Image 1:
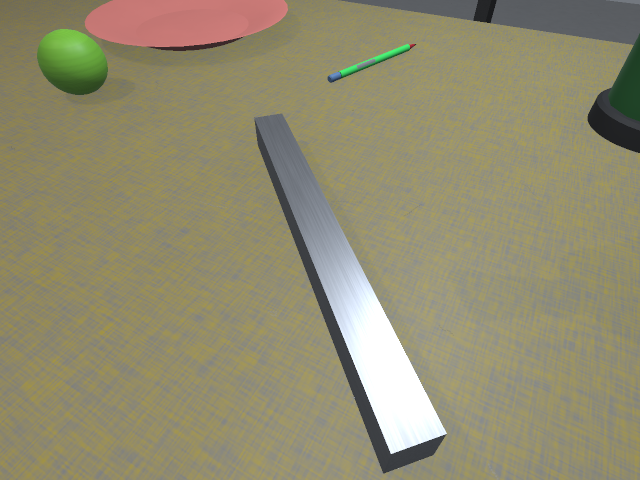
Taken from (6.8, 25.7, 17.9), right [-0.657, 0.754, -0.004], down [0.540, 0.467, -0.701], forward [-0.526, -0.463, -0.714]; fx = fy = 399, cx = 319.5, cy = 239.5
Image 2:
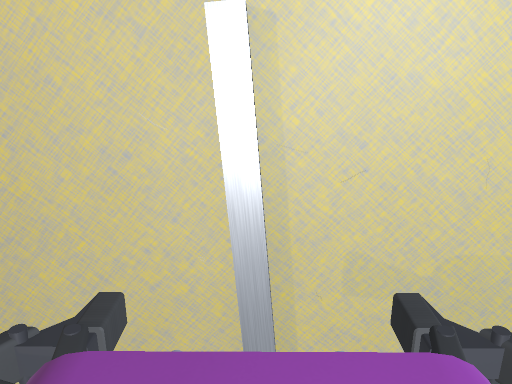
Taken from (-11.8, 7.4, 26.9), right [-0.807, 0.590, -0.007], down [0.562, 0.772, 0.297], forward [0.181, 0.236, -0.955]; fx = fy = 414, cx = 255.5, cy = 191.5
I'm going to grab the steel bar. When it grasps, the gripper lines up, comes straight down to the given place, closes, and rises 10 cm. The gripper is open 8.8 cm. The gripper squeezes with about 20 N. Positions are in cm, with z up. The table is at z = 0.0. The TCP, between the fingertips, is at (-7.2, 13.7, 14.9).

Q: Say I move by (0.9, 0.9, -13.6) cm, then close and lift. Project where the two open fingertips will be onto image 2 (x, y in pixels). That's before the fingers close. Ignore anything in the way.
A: (187, 207) and (322, 208)

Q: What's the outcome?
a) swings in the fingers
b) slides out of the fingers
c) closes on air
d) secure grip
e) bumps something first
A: d

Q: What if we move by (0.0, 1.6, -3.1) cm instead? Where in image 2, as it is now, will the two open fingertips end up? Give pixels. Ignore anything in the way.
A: (174, 293) and (388, 294)

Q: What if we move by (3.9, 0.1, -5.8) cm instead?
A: (103, 283) and (285, 284)

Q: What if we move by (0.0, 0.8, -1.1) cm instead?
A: (150, 307) and (393, 308)

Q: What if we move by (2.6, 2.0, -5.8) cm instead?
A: (150, 297) and (330, 298)
